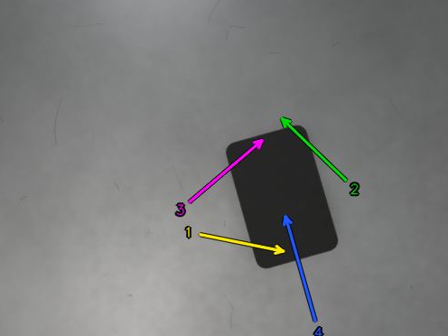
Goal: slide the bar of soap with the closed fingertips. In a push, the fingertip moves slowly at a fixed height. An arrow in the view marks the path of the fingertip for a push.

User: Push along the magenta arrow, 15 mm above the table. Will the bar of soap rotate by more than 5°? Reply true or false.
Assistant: true
